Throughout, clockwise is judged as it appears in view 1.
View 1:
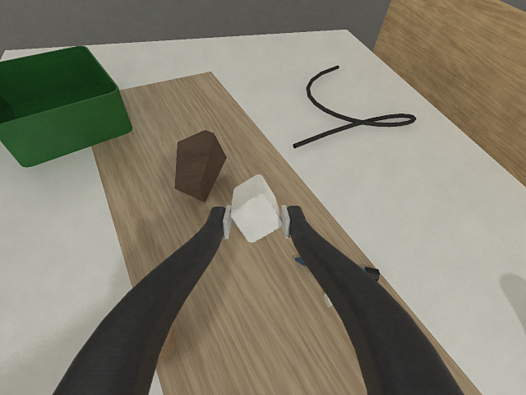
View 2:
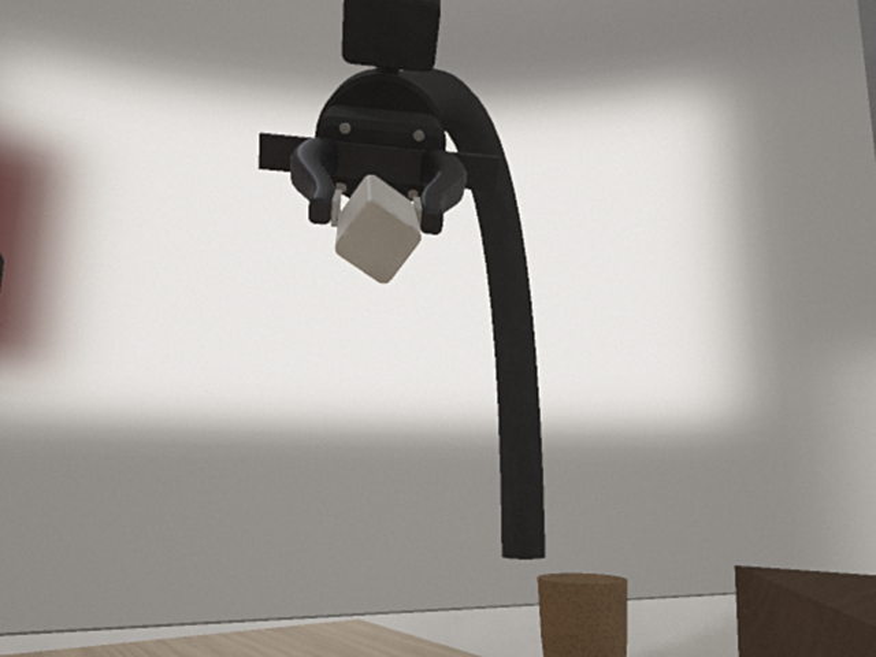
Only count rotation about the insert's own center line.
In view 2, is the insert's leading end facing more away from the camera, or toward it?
toward
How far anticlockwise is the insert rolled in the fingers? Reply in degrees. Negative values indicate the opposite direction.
31
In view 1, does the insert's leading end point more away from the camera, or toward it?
away
